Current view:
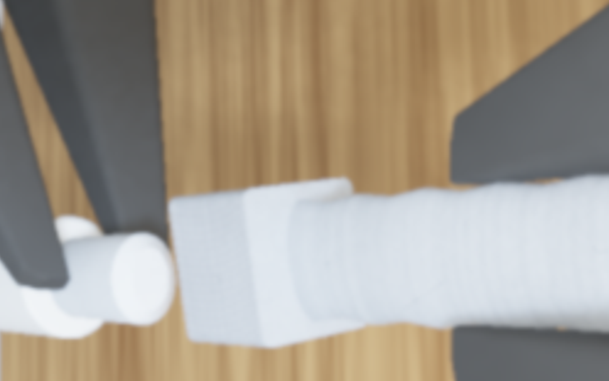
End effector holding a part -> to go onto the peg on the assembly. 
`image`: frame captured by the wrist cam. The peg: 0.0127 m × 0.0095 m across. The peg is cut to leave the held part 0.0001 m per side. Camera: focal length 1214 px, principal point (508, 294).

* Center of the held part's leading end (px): (230, 262)
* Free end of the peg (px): (150, 279)
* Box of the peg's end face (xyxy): [132, 248, 168, 309]
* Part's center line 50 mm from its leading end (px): (482, 257)
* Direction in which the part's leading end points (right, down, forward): [-0.67, -0.01, 0.74]
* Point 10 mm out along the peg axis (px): (184, 279)
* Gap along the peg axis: 18.1 mm
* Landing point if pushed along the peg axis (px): (166, 262)
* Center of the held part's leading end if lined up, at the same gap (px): (213, 280)
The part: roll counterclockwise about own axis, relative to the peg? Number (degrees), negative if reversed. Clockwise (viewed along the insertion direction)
8
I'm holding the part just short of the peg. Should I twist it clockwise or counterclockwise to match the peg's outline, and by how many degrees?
Clockwise, 8 degrees.
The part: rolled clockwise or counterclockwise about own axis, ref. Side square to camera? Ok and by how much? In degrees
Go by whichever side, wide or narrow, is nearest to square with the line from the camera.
Counterclockwise, 7°
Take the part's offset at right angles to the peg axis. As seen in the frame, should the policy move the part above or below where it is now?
Below
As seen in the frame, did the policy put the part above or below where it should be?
Above
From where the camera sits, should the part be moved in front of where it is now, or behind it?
in front
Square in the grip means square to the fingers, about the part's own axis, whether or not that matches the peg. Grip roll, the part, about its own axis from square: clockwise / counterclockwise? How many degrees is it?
Counterclockwise, 8°
